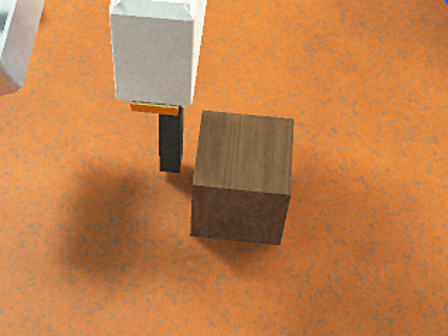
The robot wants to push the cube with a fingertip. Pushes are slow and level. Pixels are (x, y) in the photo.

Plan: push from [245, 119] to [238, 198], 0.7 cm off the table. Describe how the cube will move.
It slides along with almost no turn.

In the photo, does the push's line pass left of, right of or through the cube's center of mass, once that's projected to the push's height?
Through it

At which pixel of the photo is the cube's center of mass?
[241, 178]

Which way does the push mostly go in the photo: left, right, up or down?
down
